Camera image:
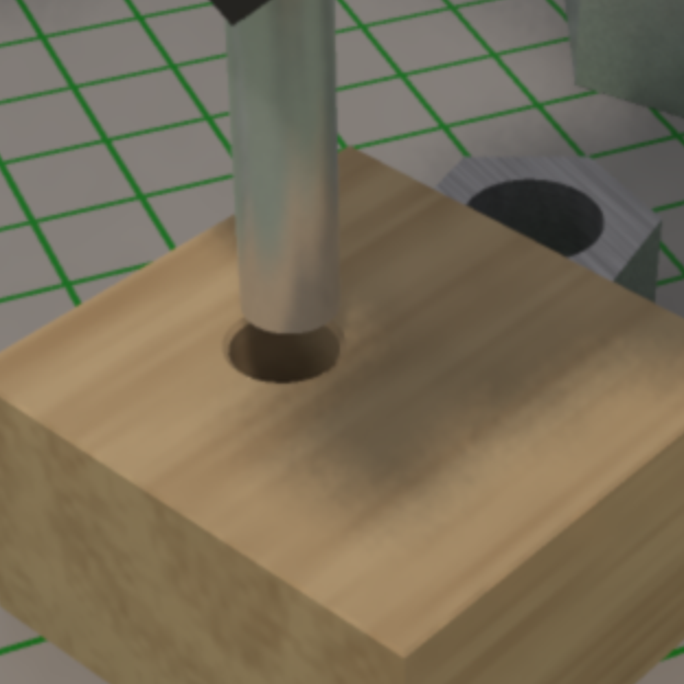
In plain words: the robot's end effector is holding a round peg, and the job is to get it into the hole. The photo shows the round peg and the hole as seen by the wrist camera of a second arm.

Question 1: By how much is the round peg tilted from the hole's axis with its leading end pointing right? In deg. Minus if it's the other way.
0.0
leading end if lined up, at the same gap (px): [282, 299]
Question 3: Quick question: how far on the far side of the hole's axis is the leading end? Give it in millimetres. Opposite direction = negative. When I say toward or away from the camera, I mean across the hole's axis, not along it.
-1
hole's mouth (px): [284, 344]
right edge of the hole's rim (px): [339, 342]
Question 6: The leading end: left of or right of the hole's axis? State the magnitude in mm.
right, 1 mm
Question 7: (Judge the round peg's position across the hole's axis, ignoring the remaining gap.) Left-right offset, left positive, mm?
-1 mm
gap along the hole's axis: 5 mm
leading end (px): [290, 302]
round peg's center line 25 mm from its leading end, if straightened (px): [282, 70]
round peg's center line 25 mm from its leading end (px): [282, 70]
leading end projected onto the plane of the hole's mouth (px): [292, 347]
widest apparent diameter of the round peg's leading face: 100 px
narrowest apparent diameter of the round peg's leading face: 60 px
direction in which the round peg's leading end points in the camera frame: [-0.05, 0.77, 0.63]
